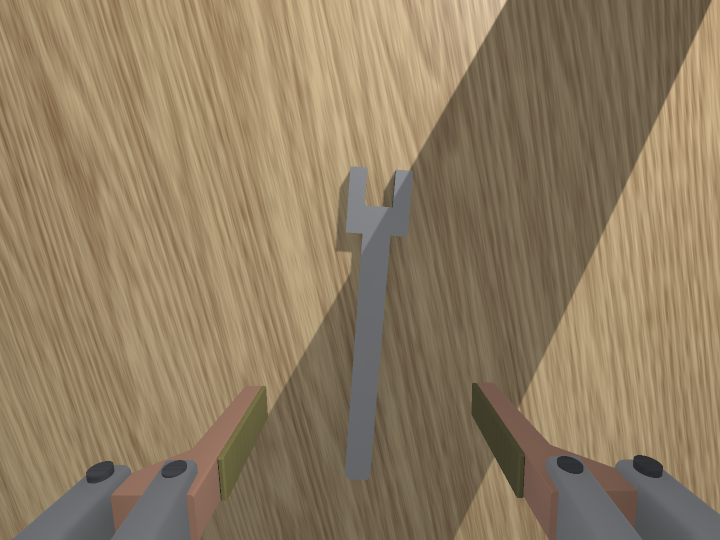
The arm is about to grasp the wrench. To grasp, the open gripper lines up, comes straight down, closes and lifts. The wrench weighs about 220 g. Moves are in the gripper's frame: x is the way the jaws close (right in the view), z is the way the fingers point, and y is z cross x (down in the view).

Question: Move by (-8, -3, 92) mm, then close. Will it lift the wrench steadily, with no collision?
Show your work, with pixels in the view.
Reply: Open fingertips: (297, 315) and (409, 313)
Their height above the table: 5 mm
Way in: clear.
The fingers overlap it by 4 mm from their tips.
Width at the pads: 15 mm
Once gripped, the pads press on it head-on.
Weight: about 220 g
Center of mass: (369, 317), 2 mm horizontally from the middle of where it's gripped
The pads can hold that.
Answer: Yes
